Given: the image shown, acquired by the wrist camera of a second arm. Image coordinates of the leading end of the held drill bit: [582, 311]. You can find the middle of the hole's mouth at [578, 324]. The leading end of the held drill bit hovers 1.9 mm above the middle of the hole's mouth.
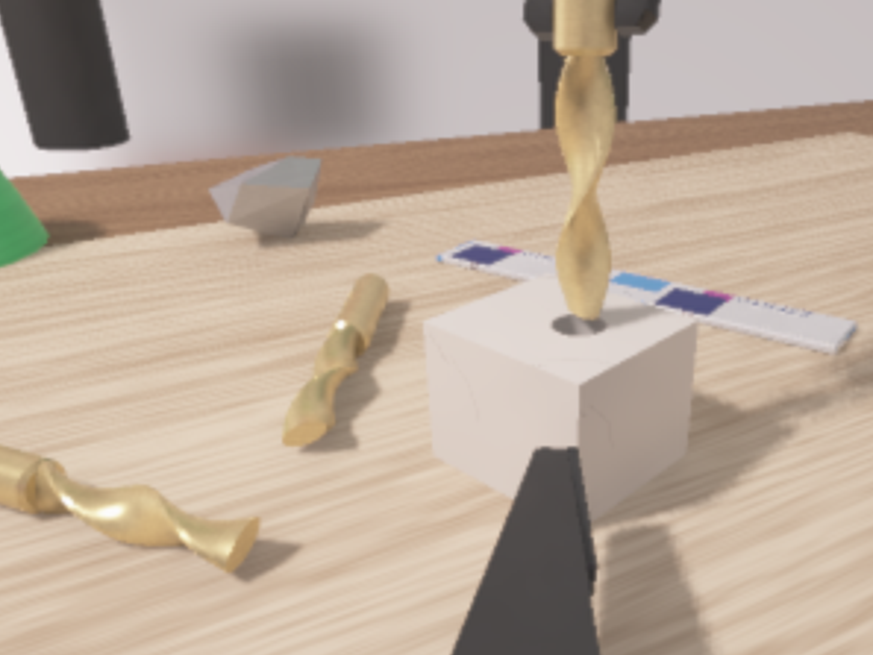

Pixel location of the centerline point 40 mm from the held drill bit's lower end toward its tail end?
[585, 64]
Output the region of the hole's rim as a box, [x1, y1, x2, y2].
[550, 313, 607, 336]
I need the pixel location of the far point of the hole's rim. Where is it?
[579, 313]
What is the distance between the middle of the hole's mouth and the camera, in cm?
14.2 cm
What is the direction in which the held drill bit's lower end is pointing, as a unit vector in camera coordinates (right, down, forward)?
[0.01, 0.91, 0.40]
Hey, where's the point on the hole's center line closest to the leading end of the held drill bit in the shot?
[578, 314]
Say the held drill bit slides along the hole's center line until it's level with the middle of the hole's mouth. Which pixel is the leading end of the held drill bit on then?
[582, 321]
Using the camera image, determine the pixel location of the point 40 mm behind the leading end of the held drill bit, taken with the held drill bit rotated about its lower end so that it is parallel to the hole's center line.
[587, 65]
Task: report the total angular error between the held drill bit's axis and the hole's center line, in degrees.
4°
